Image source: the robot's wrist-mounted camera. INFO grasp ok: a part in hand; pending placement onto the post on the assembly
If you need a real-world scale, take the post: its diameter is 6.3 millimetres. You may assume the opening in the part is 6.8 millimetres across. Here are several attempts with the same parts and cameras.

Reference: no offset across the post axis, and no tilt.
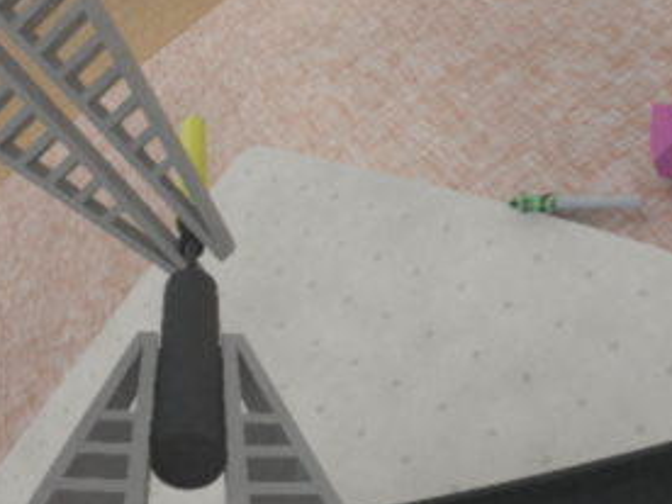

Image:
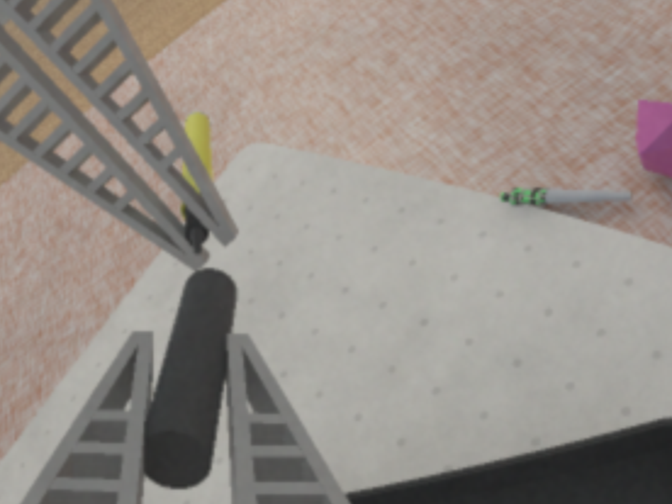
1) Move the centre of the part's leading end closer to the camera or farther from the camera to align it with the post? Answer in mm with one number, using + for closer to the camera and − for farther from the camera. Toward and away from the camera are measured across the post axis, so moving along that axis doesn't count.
-1.6
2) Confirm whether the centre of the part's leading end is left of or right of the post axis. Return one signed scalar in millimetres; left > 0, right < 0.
-2.6
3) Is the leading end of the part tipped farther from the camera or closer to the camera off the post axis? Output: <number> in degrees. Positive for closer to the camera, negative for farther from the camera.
0
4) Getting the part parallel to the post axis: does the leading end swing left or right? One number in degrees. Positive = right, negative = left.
-6
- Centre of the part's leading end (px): (210, 291)
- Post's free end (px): (197, 250)

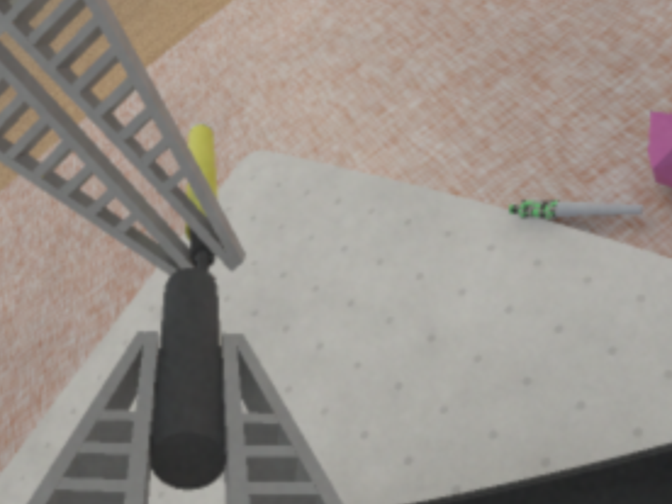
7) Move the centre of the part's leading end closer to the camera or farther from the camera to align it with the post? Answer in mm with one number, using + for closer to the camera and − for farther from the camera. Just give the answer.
-4.0
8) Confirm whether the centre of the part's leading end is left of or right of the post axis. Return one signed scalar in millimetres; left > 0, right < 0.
2.5
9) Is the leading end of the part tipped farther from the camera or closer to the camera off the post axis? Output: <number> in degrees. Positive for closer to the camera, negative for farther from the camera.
0
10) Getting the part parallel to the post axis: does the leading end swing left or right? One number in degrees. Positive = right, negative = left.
0
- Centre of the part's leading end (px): (191, 291)
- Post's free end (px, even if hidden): (203, 276)

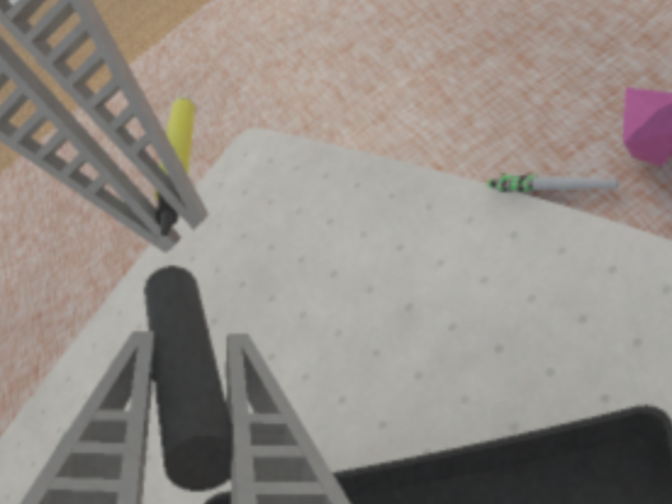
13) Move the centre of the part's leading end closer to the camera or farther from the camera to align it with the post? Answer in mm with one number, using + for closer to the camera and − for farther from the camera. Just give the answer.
-1.7
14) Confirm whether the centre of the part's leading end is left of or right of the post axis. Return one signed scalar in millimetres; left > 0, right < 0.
-2.8
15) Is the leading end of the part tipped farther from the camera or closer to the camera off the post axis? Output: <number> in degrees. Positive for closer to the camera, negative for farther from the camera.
-1
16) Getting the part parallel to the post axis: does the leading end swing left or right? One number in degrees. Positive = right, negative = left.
8
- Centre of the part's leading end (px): (171, 289)
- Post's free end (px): (164, 232)
